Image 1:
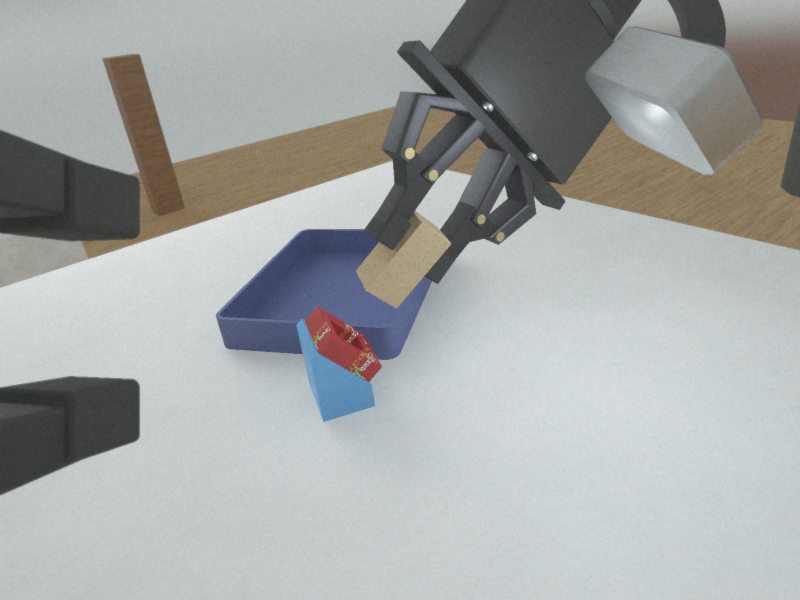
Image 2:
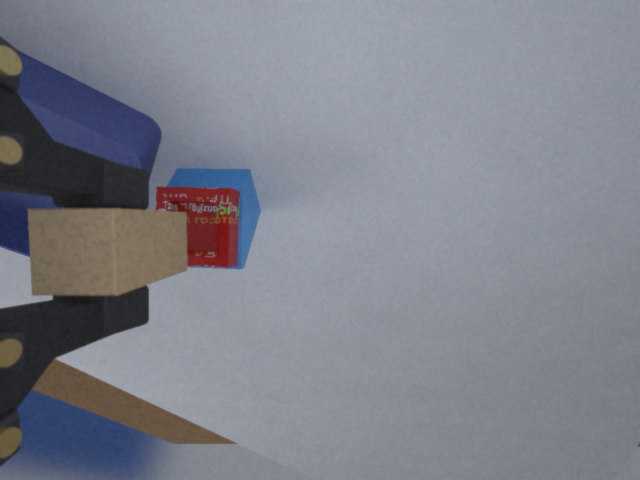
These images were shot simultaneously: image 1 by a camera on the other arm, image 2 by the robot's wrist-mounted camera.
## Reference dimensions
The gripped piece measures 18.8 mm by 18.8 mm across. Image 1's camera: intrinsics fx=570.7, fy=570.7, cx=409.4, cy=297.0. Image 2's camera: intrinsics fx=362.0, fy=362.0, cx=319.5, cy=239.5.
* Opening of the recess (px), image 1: [349, 335]
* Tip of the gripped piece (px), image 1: [375, 289]
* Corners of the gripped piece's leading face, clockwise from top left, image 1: [355, 271], [384, 288], [396, 309], [365, 291]
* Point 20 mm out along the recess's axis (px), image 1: [376, 303]
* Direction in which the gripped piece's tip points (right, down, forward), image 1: [-0.63, 0.74, 0.22]
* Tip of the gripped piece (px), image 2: [158, 241]
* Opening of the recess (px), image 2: [191, 226]
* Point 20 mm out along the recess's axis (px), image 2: [164, 224]
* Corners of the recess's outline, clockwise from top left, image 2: [168, 200], [216, 201], [215, 252], [166, 250]
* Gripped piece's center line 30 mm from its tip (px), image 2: [99, 248]
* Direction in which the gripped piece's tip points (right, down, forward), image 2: [0.03, -0.06, 1.00]
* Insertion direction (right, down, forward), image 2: [0.11, 0.00, 0.99]
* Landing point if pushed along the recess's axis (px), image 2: [194, 241]
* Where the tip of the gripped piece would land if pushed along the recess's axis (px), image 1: [341, 331]

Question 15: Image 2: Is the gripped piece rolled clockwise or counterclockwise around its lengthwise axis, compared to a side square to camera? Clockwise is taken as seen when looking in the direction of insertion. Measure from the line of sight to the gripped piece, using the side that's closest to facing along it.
Clockwise

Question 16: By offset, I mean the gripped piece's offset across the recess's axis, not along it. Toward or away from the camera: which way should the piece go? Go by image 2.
Away from the camera

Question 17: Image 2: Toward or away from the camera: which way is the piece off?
Toward the camera

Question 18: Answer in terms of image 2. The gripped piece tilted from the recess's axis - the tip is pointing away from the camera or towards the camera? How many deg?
Away, 5°

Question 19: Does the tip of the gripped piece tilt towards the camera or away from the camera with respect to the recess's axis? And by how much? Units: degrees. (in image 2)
Away, 5°

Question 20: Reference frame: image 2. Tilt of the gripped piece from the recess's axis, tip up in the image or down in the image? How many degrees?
Up, 3°

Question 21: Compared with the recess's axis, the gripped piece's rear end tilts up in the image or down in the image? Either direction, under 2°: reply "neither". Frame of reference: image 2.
Down

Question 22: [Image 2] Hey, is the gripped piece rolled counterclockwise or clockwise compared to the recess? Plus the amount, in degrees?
Counterclockwise, 2°

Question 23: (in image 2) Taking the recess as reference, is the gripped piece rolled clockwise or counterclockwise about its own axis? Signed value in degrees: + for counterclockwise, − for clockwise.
+2
